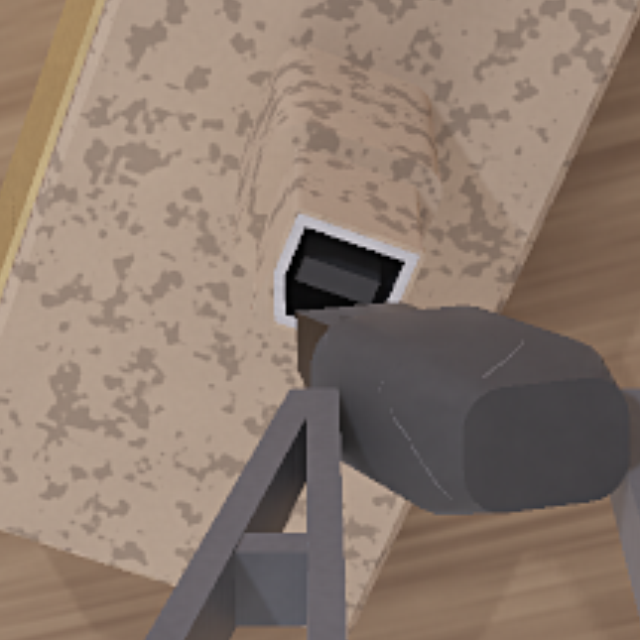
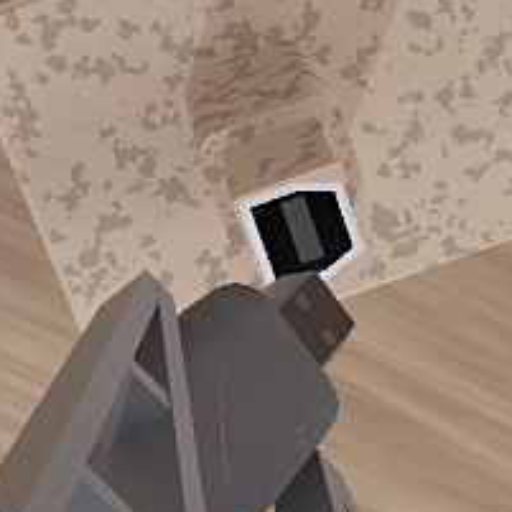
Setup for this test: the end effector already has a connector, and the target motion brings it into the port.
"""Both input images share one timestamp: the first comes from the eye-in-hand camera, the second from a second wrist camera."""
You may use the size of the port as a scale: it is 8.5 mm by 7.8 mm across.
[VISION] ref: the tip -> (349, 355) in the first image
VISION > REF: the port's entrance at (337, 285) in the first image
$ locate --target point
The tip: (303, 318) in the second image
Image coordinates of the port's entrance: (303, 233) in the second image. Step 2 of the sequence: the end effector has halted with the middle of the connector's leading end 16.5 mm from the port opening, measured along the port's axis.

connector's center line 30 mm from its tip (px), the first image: (519, 432)
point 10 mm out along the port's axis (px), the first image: (338, 342)
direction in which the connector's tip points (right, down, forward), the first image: [-0.32, -0.14, 0.94]
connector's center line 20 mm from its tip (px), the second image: (220, 408)
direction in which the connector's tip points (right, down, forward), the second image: [0.41, -0.34, 0.85]
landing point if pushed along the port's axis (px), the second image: (280, 242)
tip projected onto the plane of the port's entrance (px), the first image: (347, 260)
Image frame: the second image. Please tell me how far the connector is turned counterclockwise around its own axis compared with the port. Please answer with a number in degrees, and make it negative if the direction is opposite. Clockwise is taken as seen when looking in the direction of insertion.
21
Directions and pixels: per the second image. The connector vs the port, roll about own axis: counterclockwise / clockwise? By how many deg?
counterclockwise, 21 deg
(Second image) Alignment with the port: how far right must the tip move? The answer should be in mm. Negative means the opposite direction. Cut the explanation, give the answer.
2
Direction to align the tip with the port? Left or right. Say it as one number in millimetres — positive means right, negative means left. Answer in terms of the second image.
2
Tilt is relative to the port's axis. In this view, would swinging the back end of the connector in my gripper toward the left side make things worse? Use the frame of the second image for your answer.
Yes
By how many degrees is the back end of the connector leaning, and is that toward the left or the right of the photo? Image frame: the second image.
23°, toward the left.
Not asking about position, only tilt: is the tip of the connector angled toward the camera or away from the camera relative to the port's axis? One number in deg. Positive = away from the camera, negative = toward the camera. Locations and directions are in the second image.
12
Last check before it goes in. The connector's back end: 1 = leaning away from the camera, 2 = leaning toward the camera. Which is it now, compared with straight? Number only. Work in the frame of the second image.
2
